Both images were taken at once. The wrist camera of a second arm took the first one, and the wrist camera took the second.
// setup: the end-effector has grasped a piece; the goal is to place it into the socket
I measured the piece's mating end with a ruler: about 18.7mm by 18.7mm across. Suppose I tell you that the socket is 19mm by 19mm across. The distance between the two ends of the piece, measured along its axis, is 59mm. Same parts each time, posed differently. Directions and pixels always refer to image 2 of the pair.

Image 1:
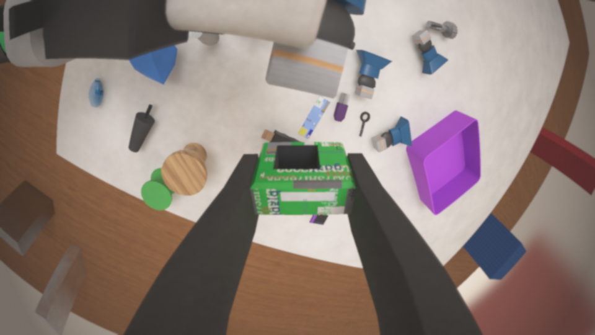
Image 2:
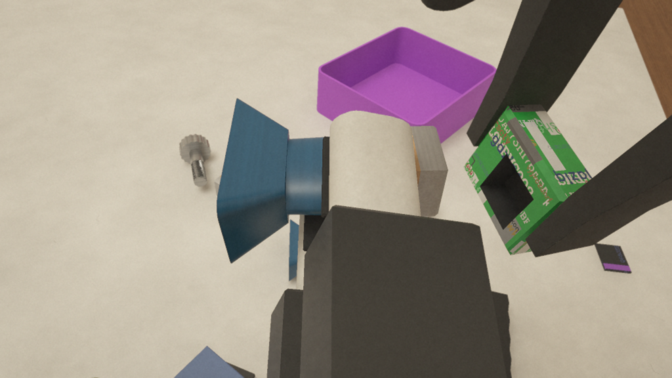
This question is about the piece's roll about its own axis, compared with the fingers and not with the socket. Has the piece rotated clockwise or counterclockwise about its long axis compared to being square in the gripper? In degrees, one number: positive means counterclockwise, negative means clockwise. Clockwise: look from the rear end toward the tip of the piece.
13
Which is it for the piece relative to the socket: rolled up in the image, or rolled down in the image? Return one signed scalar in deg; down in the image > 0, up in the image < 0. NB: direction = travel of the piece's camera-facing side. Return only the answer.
-9
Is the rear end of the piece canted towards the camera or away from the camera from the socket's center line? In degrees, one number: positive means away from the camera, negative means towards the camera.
19
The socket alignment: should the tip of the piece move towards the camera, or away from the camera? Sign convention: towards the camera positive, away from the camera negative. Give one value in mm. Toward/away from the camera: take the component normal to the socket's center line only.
-12.3
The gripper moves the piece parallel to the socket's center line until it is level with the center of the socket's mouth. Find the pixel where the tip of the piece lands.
(528, 163)
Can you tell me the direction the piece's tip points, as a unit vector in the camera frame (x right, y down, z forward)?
[1.00, -0.03, 0.02]

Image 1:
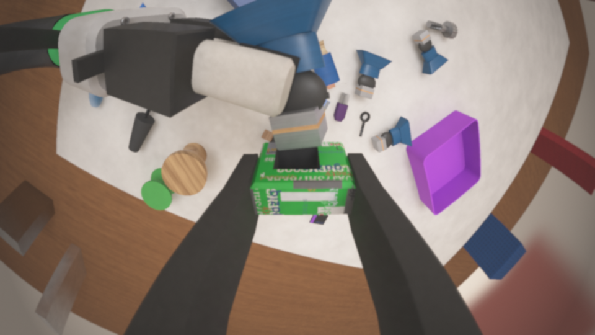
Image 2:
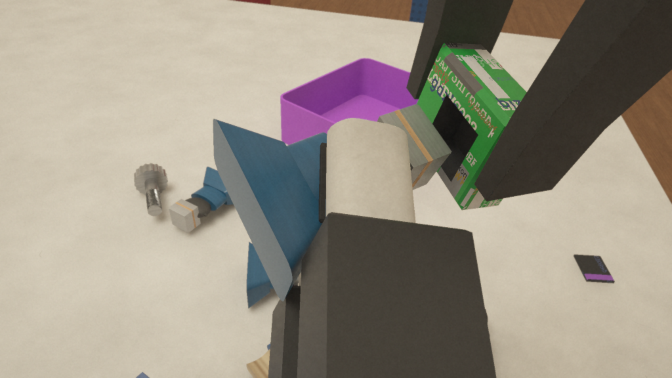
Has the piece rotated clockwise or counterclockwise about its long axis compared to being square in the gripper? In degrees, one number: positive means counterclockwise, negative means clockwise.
0
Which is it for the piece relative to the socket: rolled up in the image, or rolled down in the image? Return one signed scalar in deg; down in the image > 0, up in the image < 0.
13
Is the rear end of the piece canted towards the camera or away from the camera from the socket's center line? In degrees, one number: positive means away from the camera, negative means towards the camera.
-2
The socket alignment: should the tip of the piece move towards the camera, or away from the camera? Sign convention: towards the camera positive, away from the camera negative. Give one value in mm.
5.9
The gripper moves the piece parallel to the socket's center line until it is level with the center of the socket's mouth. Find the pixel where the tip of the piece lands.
(437, 143)
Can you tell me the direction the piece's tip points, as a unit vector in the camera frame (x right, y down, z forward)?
[0.86, -0.33, 0.39]

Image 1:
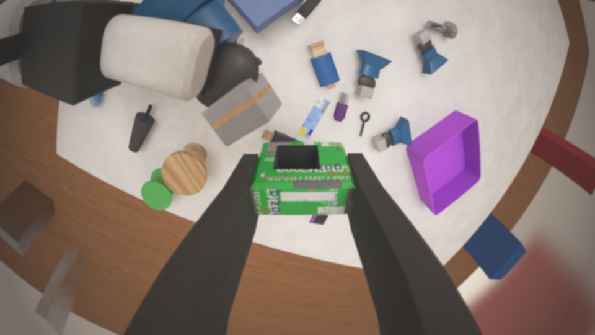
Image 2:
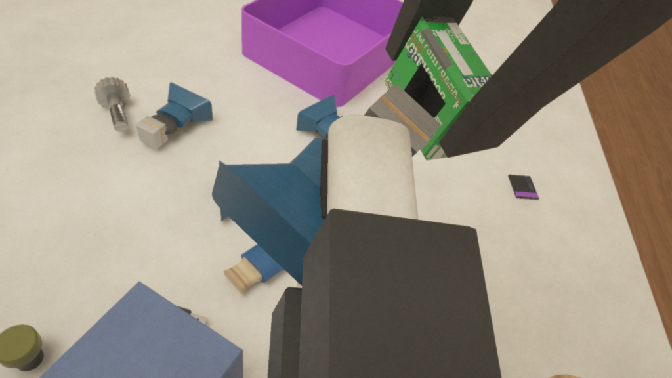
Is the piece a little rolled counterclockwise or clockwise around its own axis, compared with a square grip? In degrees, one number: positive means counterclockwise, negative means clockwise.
-7
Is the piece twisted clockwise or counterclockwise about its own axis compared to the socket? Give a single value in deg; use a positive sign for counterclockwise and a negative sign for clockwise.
-7
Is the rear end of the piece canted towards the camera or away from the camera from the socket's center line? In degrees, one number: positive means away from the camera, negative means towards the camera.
-13
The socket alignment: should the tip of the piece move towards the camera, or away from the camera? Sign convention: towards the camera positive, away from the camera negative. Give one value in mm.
-15.9
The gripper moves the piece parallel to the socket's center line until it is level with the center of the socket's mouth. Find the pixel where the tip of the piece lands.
(451, 114)
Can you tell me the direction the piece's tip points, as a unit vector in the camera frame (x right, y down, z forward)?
[0.60, -0.62, 0.51]

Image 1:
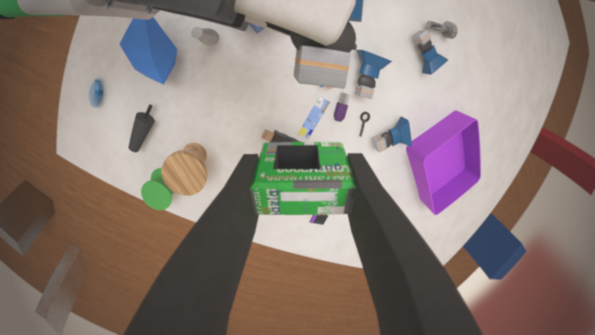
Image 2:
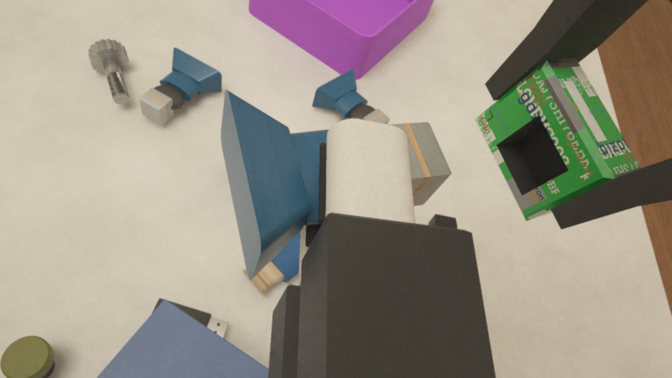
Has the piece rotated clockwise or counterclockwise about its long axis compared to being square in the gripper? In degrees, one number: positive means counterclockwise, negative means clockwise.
0
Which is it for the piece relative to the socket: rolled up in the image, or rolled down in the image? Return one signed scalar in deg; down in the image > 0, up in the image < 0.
-7
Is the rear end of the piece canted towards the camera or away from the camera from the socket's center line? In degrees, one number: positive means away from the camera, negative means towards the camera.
8
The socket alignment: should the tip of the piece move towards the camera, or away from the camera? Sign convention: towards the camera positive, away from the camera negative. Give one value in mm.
14.6
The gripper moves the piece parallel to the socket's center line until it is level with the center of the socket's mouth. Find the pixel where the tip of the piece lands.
(490, 150)
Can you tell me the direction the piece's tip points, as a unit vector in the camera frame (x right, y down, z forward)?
[0.92, -0.11, 0.37]

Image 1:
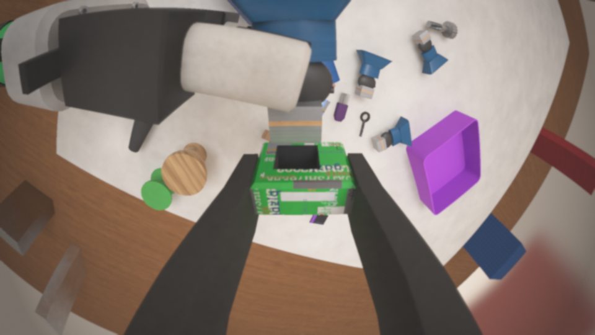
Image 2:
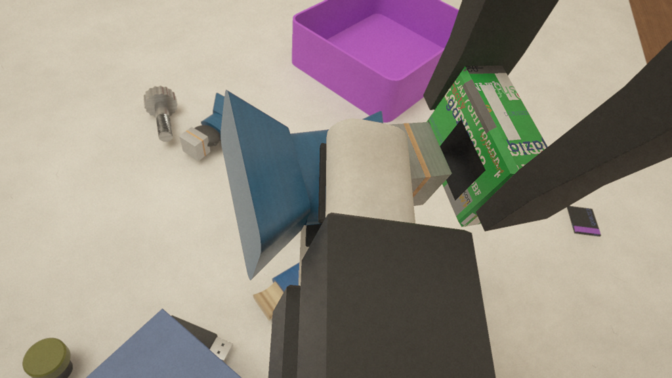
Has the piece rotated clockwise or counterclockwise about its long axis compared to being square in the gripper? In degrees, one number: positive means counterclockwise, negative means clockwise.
0
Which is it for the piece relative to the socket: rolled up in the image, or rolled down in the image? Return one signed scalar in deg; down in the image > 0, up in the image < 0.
0
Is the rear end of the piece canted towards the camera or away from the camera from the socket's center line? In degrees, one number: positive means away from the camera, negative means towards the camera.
0
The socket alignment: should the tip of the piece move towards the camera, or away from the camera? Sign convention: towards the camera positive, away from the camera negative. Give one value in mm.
0.0
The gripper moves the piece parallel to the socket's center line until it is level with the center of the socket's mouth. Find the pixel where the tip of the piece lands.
(458, 161)
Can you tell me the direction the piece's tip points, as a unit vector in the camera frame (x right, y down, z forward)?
[0.92, -0.11, 0.37]

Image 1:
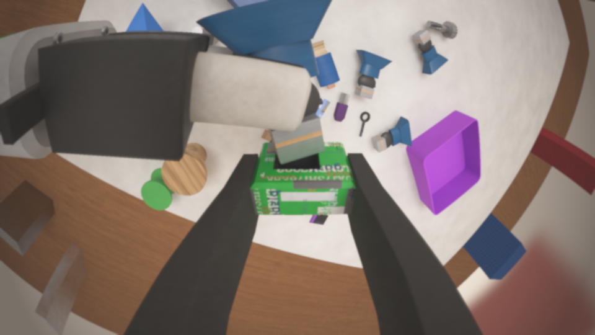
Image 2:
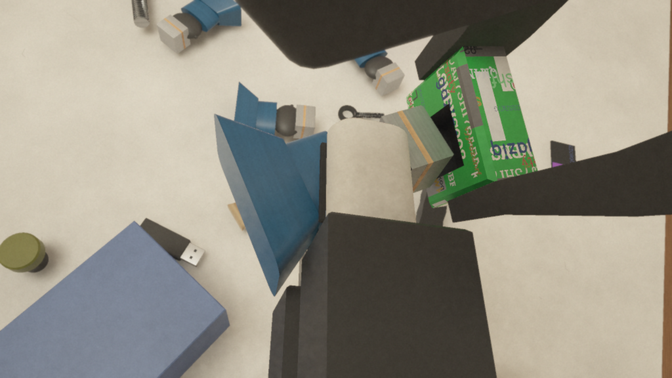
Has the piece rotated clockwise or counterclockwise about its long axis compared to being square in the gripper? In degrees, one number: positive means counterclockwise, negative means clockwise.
0
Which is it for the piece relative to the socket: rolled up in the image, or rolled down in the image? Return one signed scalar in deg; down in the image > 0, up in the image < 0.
-16
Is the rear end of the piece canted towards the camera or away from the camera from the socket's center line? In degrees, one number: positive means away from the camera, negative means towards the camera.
1
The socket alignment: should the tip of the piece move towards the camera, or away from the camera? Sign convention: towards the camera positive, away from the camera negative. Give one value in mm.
2.2
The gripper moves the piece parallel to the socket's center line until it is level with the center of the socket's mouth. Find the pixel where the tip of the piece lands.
(434, 146)
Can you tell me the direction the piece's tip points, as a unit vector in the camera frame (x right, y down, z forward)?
[0.90, -0.29, 0.33]
